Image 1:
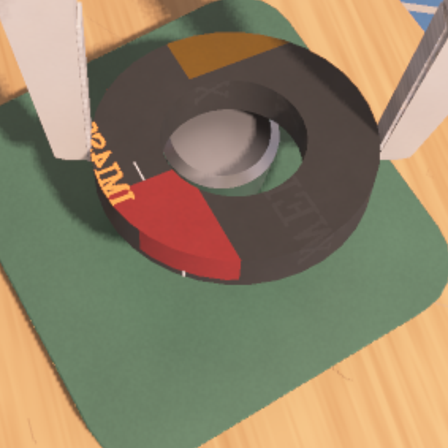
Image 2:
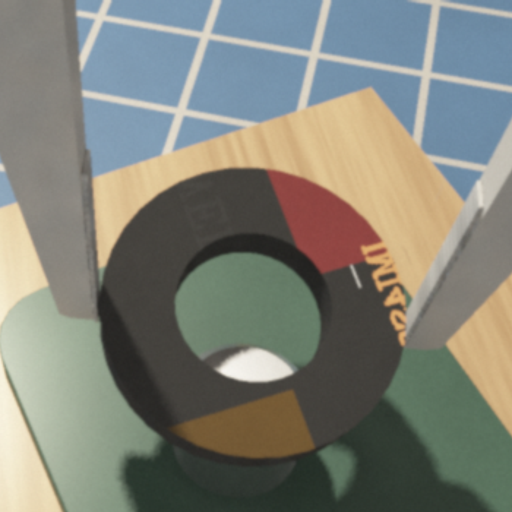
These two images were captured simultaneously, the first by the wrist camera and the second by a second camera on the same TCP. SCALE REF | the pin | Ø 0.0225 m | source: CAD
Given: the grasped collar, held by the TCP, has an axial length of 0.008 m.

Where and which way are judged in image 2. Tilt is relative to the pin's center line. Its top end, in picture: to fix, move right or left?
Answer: left
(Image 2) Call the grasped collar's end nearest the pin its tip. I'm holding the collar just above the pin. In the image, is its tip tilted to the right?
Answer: No
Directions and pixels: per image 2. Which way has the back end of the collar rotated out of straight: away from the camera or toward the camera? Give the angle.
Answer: Toward the camera, 14°
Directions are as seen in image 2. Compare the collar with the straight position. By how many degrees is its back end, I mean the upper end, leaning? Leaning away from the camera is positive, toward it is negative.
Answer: -14°
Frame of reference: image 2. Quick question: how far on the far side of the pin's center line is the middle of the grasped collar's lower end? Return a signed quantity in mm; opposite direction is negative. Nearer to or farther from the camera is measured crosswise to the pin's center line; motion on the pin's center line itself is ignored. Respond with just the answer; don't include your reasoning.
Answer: 10
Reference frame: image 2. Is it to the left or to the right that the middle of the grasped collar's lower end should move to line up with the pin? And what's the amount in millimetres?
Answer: right, 2 mm
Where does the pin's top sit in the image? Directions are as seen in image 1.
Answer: (219, 127)
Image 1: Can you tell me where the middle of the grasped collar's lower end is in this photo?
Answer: (231, 163)
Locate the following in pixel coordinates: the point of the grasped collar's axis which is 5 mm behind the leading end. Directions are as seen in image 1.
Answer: (232, 145)
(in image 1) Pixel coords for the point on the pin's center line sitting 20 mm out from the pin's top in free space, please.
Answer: (233, 76)
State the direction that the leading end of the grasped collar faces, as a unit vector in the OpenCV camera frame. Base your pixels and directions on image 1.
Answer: [0.05, 0.58, 0.81]
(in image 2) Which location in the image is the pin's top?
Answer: (244, 396)
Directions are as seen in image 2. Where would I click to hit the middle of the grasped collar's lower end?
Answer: (246, 321)
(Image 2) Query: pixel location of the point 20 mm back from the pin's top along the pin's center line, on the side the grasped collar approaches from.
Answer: (258, 329)
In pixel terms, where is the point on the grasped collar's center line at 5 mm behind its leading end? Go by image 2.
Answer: (250, 311)
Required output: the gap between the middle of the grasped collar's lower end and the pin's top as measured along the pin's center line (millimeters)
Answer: 7 mm
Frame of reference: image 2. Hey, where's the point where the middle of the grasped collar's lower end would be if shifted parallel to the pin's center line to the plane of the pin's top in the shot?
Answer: (241, 344)
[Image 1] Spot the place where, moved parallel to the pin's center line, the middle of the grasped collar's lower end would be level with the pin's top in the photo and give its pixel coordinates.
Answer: (226, 177)
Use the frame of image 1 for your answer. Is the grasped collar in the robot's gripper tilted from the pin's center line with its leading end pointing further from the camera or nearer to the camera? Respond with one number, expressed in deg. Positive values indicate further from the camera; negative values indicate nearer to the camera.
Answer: -12
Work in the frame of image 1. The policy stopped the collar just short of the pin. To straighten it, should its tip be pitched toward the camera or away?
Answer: Its tip should be pitched away from the camera.
